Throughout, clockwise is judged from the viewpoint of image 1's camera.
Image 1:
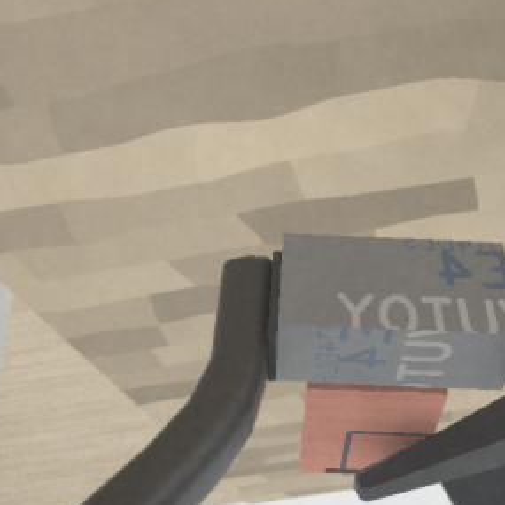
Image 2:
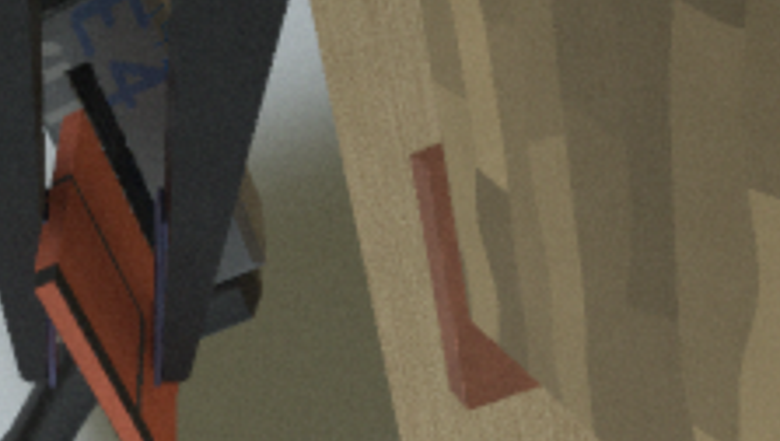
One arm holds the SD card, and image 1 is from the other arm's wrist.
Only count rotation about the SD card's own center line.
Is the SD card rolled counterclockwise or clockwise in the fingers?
Clockwise

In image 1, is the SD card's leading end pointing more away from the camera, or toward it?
Toward

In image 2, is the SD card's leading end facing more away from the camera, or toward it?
Away
